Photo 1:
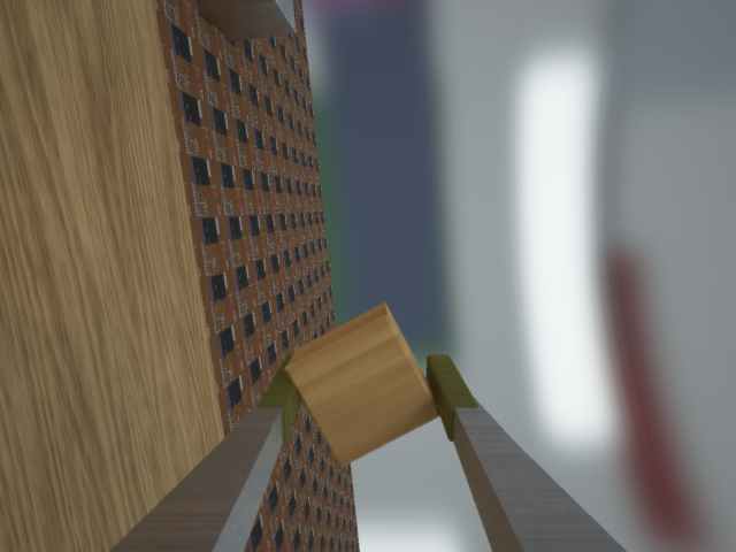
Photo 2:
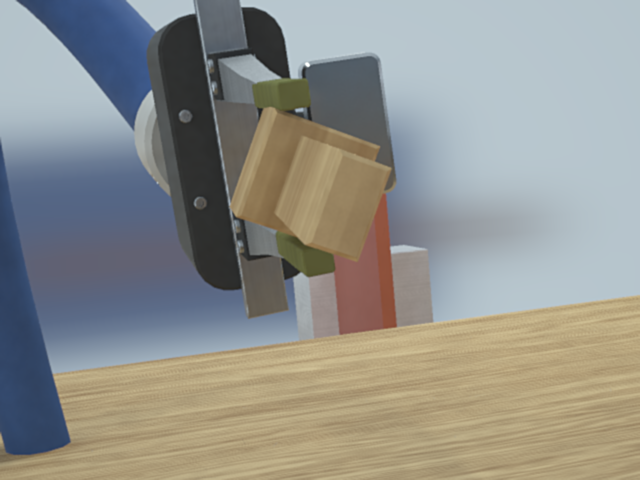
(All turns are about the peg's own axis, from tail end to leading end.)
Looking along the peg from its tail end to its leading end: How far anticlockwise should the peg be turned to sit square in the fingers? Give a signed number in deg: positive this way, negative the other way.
-28

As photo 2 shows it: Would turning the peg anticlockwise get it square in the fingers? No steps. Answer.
Yes

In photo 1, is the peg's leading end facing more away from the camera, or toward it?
Away
